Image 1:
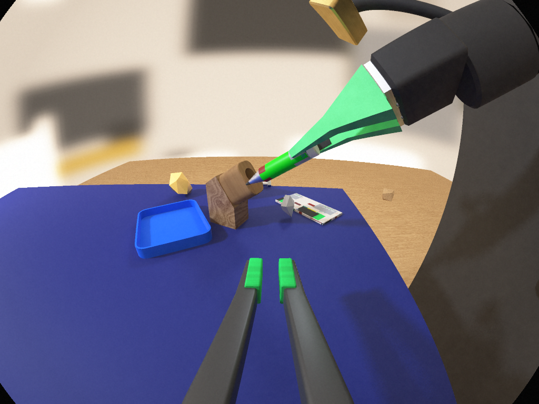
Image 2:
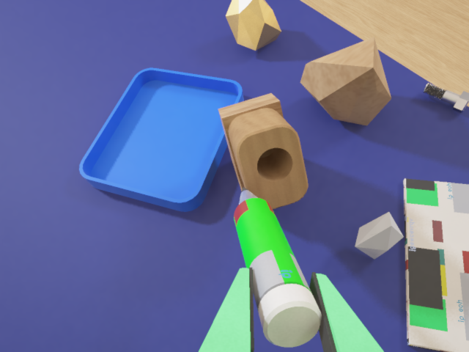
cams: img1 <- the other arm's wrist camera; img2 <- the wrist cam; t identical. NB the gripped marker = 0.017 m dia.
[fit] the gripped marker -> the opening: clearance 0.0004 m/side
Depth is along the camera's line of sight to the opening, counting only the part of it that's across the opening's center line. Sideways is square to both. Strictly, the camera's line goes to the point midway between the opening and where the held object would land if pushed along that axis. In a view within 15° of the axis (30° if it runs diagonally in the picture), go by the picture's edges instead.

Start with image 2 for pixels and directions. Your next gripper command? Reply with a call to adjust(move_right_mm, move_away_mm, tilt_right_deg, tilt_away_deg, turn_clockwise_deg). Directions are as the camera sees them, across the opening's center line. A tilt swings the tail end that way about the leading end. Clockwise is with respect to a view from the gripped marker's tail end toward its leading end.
adjust(18.7, -4.3, 0, 0, 0)
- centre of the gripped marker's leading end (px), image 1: (246,184)
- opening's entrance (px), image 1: (250,174)
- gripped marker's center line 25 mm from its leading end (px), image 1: (262,175)
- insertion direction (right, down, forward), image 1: [-0.75, 0.35, 0.56]
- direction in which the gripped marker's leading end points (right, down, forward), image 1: [-0.75, 0.35, 0.56]
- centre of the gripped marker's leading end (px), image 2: (243,188)
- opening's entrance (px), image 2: (274,165)
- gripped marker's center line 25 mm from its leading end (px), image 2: (252,213)
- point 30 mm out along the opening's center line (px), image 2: (291,192)
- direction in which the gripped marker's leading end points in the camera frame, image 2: [-0.13, -0.40, 0.91]
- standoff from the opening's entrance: 0.1 mm
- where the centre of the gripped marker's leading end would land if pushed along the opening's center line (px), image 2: (243,188)
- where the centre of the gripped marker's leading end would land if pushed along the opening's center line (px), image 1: (246,184)

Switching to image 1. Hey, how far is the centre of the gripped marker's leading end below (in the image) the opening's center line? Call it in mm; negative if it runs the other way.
7.2

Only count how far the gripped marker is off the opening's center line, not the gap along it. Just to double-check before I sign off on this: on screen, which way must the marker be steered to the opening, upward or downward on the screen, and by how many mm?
Upward, 7.2 mm
